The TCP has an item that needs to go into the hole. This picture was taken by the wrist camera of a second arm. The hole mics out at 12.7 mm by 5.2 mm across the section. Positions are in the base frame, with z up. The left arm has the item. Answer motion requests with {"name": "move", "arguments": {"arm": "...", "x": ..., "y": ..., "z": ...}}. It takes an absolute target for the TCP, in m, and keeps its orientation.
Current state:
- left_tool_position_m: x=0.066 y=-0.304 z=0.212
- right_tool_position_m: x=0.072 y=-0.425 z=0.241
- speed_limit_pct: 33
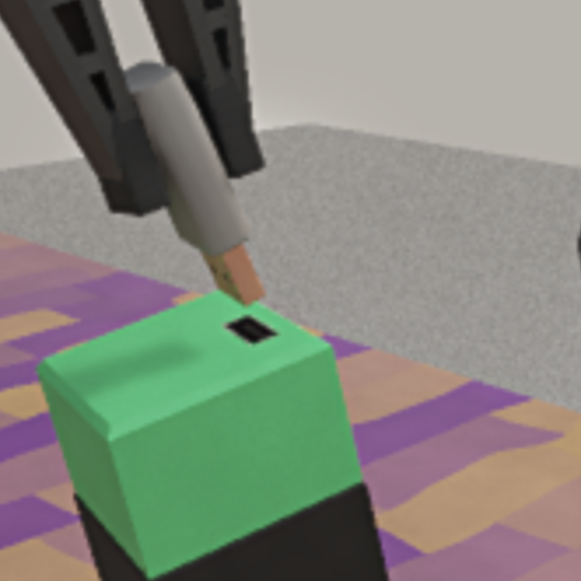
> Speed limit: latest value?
33%
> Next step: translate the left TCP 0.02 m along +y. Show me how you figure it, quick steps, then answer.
Now at x=0.066 y=-0.304 z=0.212
Move by x=0.000 y=0.020 z=0.000
x: 0.066 + 0.000 = 0.066
y: -0.304 + 0.020 = -0.284
z: 0.212 + 0.000 = 0.212
Final answer: {"name": "move", "arguments": {"arm": "left", "x": 0.066, "y": -0.284, "z": 0.212}}
